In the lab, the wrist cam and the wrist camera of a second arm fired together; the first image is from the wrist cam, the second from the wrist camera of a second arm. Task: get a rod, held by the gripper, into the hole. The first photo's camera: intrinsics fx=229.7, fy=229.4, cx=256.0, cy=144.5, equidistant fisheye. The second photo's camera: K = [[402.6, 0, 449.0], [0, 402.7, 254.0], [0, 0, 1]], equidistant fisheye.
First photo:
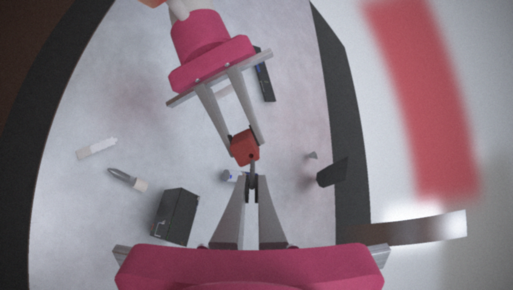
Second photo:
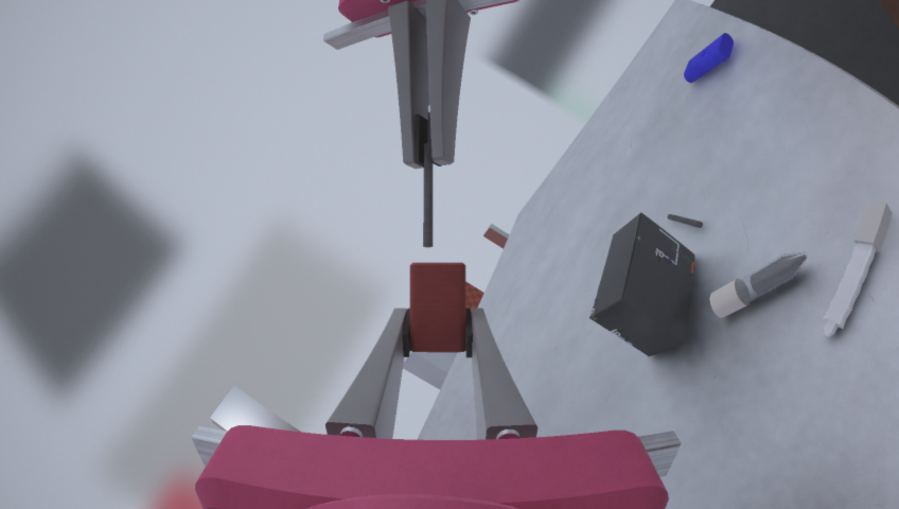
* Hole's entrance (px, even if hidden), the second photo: (428, 263)
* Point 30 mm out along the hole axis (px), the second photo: (429, 191)
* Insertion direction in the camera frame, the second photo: [0.00, 1.00, -0.05]
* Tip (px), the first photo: (252, 161)
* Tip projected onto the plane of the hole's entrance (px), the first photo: (252, 158)
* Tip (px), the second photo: (427, 247)
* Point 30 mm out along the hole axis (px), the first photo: (250, 170)
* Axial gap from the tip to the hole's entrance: 7.0 mm
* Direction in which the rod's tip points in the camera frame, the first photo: [0.00, -0.34, 0.94]
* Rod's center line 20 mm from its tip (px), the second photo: (428, 199)
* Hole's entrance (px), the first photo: (251, 156)
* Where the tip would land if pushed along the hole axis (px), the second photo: (427, 263)
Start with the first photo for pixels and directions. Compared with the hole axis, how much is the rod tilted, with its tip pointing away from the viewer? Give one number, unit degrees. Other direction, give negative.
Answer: 0
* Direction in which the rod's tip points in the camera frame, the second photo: [0.00, 1.00, -0.05]
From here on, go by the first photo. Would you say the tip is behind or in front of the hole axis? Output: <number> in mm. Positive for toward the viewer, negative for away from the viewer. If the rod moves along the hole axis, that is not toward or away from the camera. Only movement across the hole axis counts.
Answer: -2.1
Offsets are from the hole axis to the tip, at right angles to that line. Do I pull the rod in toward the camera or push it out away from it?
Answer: Pull it in toward the camera, 2.1 mm.
